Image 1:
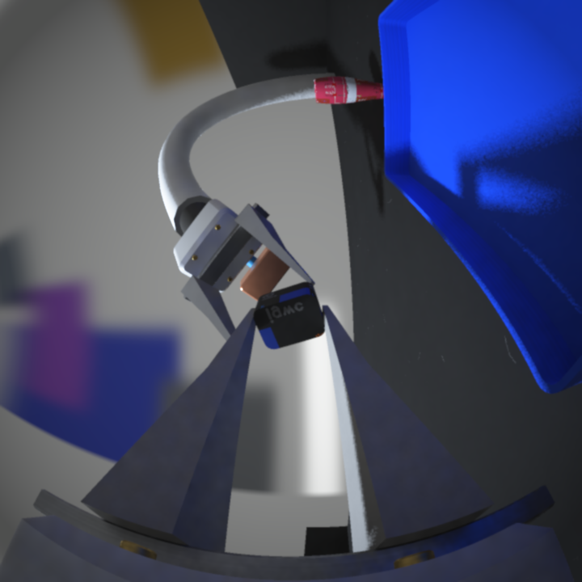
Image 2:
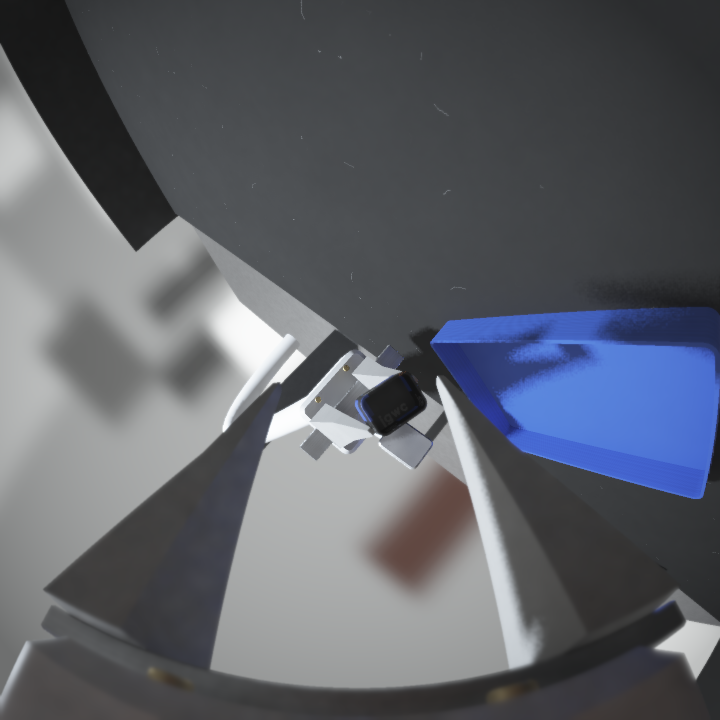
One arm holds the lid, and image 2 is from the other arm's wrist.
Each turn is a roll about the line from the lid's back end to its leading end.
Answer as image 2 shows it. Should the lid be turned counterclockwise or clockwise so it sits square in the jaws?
Counterclockwise
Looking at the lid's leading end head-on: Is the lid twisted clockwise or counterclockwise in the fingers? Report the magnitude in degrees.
16° clockwise
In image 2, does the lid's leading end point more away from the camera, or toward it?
Toward
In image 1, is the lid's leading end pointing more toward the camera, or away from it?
Away
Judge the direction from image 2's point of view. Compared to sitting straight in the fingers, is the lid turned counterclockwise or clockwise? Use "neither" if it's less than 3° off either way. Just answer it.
Clockwise
